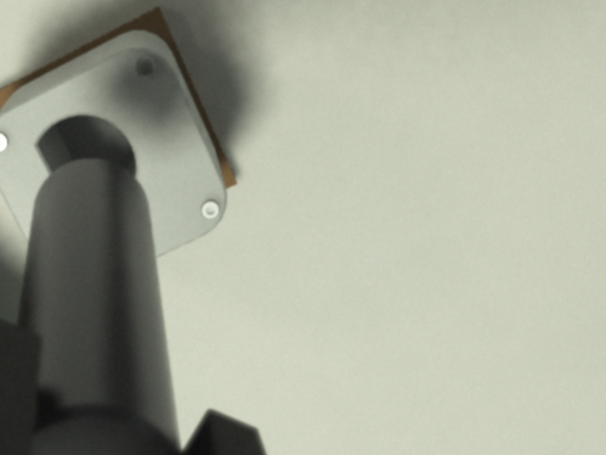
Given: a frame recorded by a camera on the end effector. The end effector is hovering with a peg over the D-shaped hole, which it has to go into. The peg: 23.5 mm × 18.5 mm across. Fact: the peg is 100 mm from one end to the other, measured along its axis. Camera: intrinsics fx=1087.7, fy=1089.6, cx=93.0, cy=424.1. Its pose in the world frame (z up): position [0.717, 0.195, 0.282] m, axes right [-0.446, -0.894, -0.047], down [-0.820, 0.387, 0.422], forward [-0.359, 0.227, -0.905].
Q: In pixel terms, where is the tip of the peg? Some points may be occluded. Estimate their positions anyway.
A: (91, 214)
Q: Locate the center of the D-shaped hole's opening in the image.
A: (83, 169)
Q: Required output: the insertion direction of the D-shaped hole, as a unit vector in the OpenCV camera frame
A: [0.05, -0.42, 0.91]
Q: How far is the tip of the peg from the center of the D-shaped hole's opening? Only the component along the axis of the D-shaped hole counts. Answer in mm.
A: Unclear when looking along the axis: roughly 19 to 46 mm. A side view would settle it.
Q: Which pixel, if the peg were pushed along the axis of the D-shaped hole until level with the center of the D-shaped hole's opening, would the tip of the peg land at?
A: (99, 171)
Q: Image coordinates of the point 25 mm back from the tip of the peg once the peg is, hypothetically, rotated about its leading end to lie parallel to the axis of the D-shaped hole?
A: (84, 248)
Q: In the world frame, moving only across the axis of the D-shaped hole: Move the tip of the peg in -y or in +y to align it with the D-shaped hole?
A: +y
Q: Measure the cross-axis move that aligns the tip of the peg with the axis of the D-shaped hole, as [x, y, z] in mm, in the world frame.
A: [2.1, 3.2, 0.0]
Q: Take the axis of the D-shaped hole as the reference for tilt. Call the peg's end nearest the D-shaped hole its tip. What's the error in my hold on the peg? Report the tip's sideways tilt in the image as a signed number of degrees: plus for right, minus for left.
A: -3°
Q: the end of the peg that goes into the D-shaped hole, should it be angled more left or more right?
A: right
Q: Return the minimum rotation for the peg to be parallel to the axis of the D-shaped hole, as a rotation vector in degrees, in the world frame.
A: [0, 6, 0]
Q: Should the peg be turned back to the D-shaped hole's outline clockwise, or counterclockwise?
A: clockwise
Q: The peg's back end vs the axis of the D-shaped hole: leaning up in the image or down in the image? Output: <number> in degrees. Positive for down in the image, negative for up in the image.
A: 5
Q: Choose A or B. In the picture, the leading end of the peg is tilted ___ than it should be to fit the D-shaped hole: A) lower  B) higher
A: B
